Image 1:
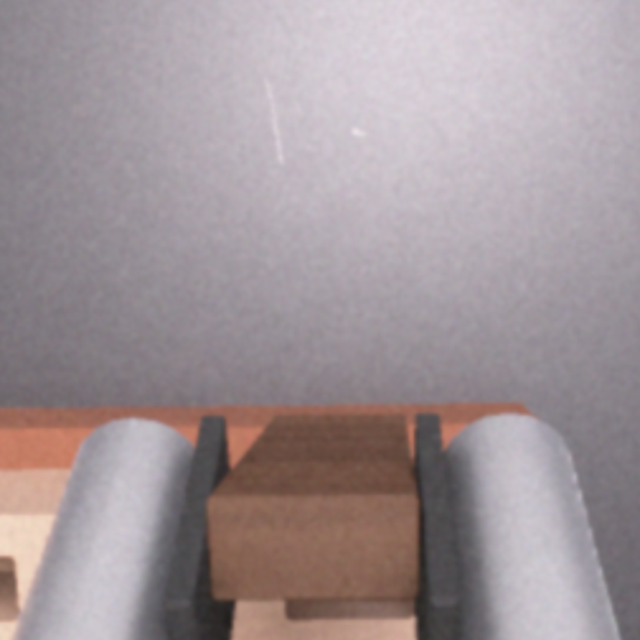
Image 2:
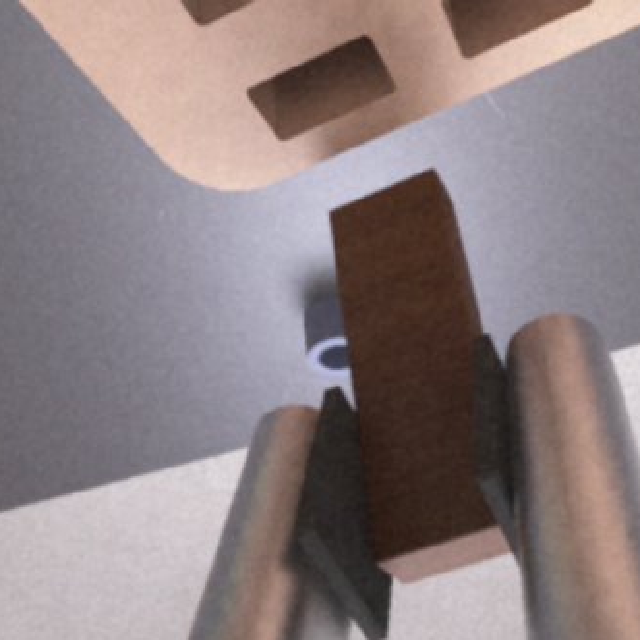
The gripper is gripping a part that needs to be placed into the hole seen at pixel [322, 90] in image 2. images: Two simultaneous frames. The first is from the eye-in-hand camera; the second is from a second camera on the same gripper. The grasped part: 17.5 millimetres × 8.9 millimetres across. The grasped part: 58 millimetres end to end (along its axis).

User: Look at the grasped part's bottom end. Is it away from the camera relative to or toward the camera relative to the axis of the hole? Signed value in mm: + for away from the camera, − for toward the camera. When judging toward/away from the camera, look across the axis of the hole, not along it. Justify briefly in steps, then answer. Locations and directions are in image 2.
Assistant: Image 2: leading end at (391, 208), hole at (322, 90)
Image 1: leading end at (340, 447), hole at (348, 586)
Let g be the gap along the axis, d the offset away from image 2's camera, and s the offset to the right in image 2
s ≈ 7.0 mm
In image 2 it looks 17.2 mm out along the axis: 0.6 g + 0.8 d - 0.04 s = 17.2
In image 1 it looks -18.1 mm out along the axis: 0.27 g - 0.95 d - 0.18 s = -18.1
Solving: g = 4.0 mm, d = 18.9 mm
Final answer: 18.9

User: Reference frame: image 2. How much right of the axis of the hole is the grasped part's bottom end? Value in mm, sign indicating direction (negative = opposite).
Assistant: 7.0

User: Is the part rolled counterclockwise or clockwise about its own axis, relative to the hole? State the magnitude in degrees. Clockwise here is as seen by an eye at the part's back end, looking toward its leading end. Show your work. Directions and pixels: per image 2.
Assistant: Across its leading end, its midline runs from (339, 229) to (445, 186)
Matched to the hole, that would run from (339, 229) to (445, 186)
So it's rolled about 0°
Final answer: 0°
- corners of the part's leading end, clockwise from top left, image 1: (273, 414), (406, 413), (406, 480), (275, 481)
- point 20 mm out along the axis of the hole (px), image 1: (343, 630)
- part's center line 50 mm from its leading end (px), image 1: (318, 529)
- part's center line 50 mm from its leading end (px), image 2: (445, 497)
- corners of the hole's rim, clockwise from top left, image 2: (243, 90), (368, 31), (398, 90), (280, 143)
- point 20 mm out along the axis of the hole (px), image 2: (337, 196)
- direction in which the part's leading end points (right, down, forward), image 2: [-0.17, -0.86, 0.48]
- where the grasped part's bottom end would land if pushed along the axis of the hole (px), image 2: (388, 189)
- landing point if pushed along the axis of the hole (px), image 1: (341, 443)
